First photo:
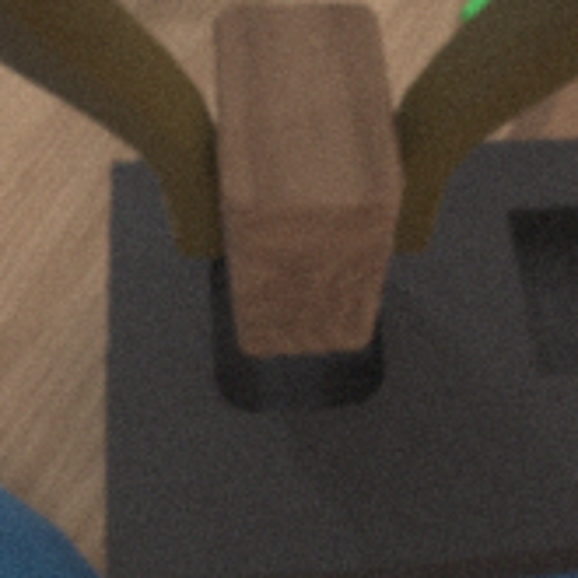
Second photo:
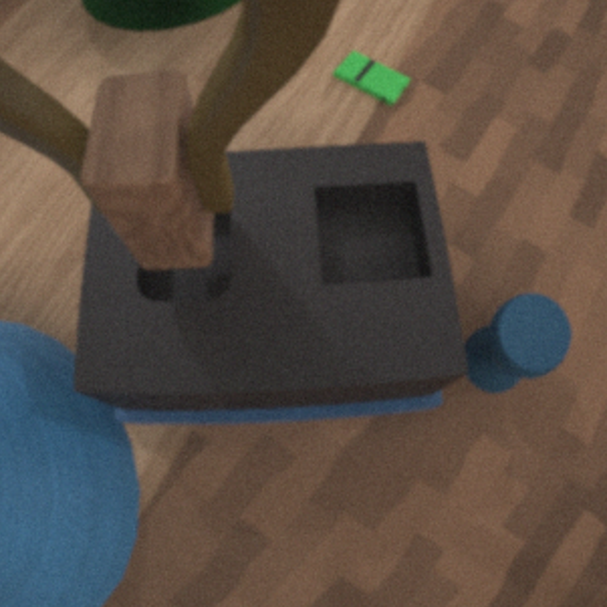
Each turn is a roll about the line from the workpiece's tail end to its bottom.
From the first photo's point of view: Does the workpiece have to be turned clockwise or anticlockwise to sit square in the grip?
Clockwise
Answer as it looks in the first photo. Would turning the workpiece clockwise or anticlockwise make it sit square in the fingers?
Clockwise
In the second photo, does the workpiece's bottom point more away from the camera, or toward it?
Away
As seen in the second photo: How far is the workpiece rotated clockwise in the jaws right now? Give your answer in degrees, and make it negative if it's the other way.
-3
